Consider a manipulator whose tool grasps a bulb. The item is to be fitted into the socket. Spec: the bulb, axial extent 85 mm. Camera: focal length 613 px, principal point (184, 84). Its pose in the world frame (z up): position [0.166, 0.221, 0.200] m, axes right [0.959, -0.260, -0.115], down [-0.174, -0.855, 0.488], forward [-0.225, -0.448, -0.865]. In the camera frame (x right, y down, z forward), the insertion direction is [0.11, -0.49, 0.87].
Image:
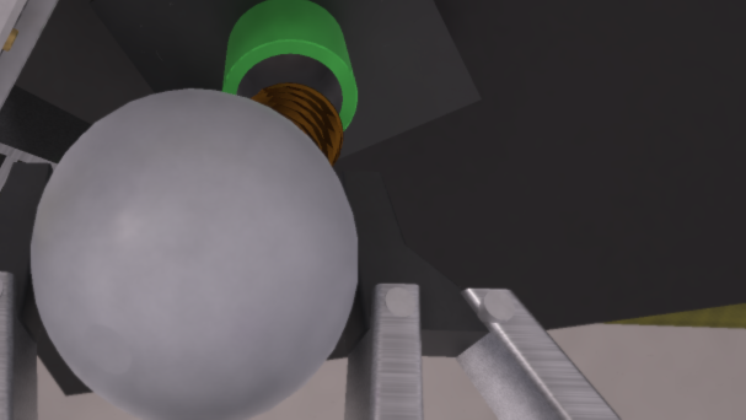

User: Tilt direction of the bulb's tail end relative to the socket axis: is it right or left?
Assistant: left

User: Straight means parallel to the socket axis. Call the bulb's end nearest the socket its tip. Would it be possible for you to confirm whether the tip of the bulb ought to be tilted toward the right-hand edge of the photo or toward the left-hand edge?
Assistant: It ought to be tilted toward the left-hand edge.

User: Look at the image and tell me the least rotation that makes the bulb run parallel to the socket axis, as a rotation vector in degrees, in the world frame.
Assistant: [15, 17, 0]

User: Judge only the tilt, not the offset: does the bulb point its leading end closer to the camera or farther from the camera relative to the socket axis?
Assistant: farther

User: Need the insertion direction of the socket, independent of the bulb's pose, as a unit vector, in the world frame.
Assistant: [0.00, 0.00, -1.00]

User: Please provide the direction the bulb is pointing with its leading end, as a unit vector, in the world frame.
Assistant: [0.29, -0.25, -0.92]

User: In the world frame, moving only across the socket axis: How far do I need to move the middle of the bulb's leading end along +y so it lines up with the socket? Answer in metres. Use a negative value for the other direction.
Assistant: 0.0050

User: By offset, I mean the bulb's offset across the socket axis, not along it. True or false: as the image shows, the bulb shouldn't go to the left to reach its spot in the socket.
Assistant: False

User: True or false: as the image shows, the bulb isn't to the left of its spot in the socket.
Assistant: True

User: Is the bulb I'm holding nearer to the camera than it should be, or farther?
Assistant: It's farther than it should be.

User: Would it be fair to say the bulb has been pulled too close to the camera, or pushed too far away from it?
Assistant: pushed
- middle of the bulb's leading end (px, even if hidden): (294, 129)
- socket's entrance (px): (288, 100)
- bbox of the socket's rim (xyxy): [236, 54, 342, 144]
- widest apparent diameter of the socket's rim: 107 px
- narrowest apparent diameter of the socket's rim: 90 px
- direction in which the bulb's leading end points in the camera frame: [0.45, -0.29, 0.85]
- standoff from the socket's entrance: 0.0058 m
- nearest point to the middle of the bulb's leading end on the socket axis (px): (289, 112)
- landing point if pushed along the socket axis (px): (293, 116)
